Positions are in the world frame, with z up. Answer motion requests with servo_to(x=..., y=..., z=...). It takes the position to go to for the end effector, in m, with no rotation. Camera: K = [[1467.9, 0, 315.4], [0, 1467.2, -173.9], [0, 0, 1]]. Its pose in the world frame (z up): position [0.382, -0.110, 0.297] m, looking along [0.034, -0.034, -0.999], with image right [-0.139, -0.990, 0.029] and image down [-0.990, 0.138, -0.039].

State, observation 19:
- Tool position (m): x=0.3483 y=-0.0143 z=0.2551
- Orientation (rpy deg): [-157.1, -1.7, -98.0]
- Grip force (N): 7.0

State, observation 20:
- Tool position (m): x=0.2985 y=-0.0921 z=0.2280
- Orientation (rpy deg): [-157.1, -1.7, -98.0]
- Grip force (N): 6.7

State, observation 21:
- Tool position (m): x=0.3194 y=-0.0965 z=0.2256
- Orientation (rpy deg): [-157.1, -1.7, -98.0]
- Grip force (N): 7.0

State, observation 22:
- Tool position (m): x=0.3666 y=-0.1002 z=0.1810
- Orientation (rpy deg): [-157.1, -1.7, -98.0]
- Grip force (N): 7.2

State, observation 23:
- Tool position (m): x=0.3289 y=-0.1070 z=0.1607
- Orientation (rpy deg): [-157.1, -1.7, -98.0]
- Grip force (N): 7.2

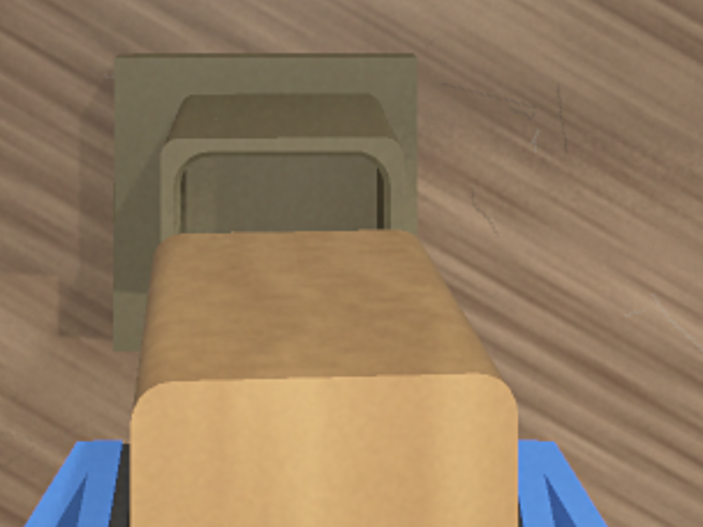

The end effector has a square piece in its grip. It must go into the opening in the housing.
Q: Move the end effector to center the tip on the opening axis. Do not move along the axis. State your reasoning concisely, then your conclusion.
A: Now at x=0.3289 y=-0.1070 z=0.1607
Move by x=-0.0088 y=0.0016 z=0.0000
x: 0.3289 - 0.0088 = 0.3201
y: -0.1070 + 0.0016 = -0.1054
z: 0.1607 + 0.0000 = 0.1607
Final answer: servo_to(x=0.3201, y=-0.1054, z=0.1607)
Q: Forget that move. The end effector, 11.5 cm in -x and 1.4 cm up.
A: servo_to(x=0.2139, y=-0.1070, z=0.1747)
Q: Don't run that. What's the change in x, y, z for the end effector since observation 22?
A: x=-0.0377 y=-0.0068 z=-0.0203
